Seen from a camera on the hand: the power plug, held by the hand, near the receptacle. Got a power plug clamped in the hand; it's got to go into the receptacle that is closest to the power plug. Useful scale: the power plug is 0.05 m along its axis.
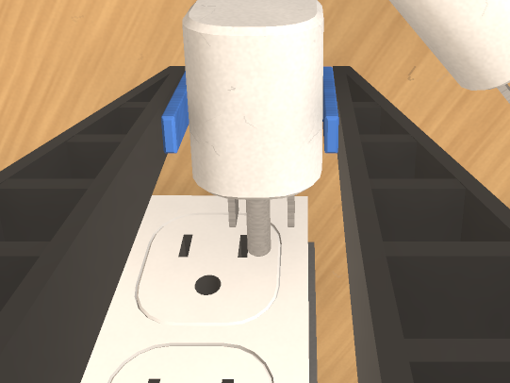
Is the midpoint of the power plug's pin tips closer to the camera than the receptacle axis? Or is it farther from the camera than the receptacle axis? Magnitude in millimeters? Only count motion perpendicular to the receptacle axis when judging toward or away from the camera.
Farther, 2.9 mm

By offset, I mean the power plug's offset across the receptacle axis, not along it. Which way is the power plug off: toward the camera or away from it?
Away from the camera, 2.9 mm.

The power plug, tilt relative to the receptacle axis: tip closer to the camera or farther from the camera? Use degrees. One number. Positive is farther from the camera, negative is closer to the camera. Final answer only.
-8

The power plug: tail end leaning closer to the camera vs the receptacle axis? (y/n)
No

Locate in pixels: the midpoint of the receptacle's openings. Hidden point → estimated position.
(211, 263)

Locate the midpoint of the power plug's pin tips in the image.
(261, 233)

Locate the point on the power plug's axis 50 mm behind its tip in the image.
(254, 6)

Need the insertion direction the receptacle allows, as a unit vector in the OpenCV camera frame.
[-0.01, 0.89, 0.46]

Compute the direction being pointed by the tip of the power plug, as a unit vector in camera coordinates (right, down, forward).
[0.00, 0.94, 0.34]

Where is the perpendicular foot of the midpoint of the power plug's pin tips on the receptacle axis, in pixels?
(210, 248)

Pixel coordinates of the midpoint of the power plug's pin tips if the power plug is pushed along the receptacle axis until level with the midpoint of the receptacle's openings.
(261, 248)
